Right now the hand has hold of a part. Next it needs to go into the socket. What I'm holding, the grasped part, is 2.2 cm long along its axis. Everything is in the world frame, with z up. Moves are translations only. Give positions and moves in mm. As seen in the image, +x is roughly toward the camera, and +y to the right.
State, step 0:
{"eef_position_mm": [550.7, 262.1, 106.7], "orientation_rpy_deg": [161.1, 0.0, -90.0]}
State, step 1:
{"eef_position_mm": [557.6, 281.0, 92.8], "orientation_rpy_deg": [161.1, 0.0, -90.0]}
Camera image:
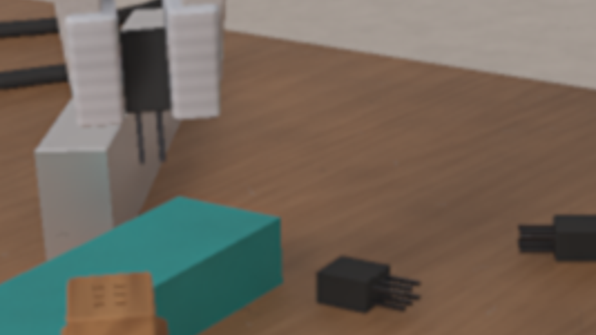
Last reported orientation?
[161.1, 0.0, -90.0]
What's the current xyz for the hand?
[557.6, 281.0, 92.8]
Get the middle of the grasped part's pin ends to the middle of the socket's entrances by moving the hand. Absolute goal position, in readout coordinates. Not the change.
[574.3, 272.1, 75.9]
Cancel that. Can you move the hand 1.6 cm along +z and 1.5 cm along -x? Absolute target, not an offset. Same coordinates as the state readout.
[542.6, 281.0, 108.8]
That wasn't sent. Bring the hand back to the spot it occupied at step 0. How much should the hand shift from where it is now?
[-6.9, -18.9, 13.9]
